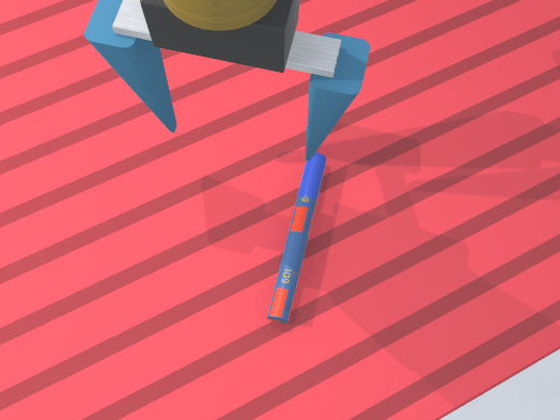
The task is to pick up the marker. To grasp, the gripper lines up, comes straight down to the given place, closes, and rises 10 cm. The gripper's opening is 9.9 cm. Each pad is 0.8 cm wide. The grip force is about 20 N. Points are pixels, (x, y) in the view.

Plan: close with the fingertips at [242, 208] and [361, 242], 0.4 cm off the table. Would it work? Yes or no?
Yes
